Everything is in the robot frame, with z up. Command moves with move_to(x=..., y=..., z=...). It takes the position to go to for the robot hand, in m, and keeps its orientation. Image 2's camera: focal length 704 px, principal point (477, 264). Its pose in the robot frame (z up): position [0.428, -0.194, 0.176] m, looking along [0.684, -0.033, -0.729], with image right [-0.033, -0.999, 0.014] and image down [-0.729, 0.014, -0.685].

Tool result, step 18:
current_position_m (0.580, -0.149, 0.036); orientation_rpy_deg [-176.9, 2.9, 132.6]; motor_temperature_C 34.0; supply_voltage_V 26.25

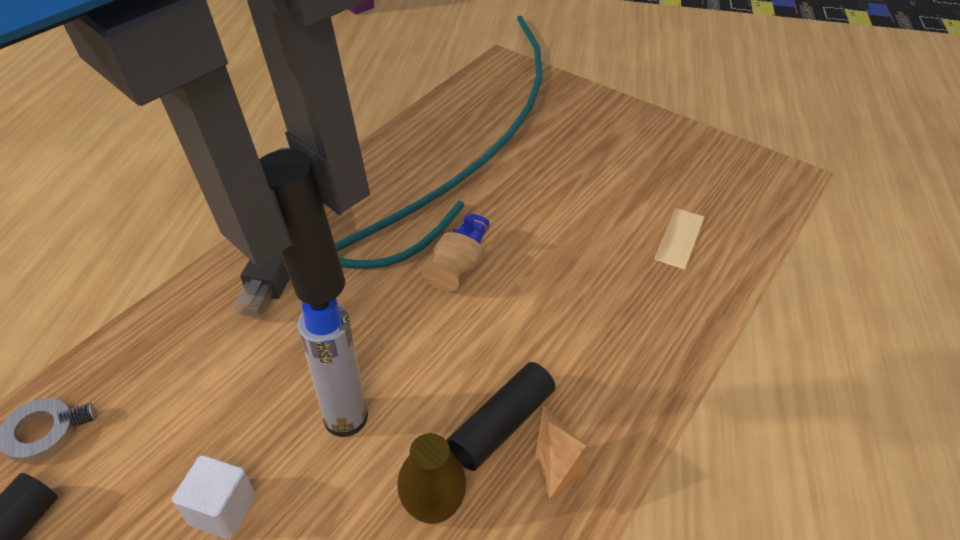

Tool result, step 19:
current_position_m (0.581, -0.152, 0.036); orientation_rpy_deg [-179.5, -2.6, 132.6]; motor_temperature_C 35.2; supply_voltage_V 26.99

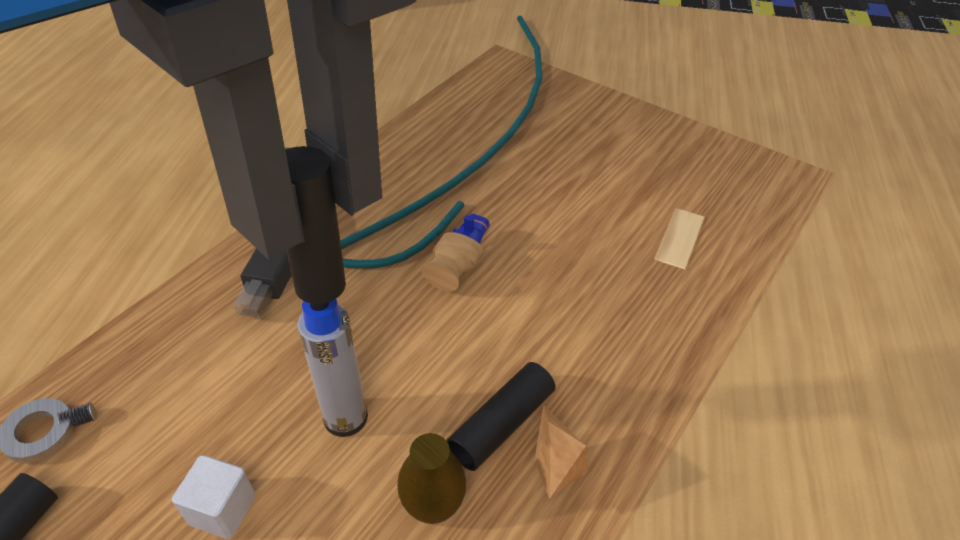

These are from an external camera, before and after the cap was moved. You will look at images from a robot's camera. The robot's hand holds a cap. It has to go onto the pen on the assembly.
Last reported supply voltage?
26.99 V

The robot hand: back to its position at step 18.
move_to(x=0.580, y=-0.149, z=0.036)
